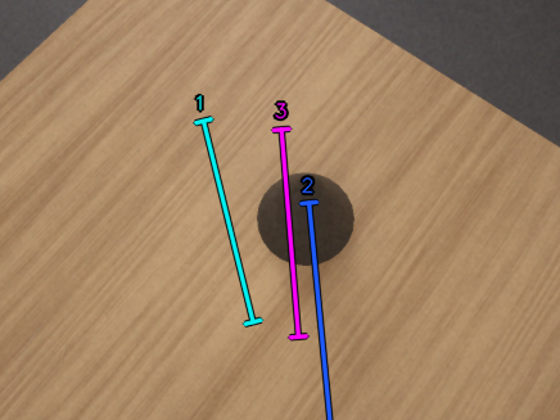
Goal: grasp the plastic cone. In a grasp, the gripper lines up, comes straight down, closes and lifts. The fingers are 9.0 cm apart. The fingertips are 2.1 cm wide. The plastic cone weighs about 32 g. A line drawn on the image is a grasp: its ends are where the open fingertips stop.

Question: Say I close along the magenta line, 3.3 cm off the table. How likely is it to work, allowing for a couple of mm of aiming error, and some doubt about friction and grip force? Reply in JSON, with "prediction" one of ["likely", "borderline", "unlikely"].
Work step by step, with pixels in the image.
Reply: Open fingertips: (281, 129) and (298, 336)
Way in: clear.
The fingers overlap it by 2.2 cm from their tips.
Width at the pads: 1.9 cm
Once gripped, the pads press on it about 25° from head-on.
Weight: about 32 g
Center of mass: (306, 209), 0.4 cm horizontally from the middle of where it's gripped
The pads can hold that.
Answer: {"prediction": "likely"}
